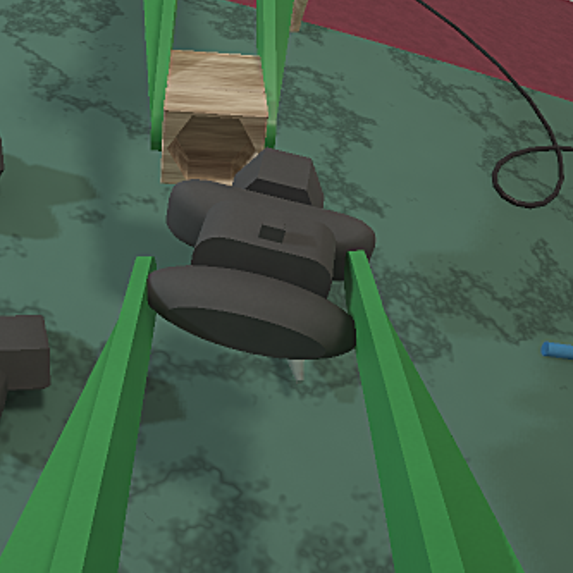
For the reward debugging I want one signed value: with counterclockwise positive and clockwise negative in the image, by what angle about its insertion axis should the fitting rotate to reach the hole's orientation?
5°

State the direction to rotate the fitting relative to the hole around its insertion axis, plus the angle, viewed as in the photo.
counterclockwise, 5°

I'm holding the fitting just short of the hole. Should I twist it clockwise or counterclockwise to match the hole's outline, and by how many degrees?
Counterclockwise, 5 degrees.

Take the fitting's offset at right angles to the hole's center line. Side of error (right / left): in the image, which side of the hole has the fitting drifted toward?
Right

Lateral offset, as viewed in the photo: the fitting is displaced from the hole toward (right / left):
Right

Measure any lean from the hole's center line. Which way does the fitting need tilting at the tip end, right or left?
Left

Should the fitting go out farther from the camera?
No
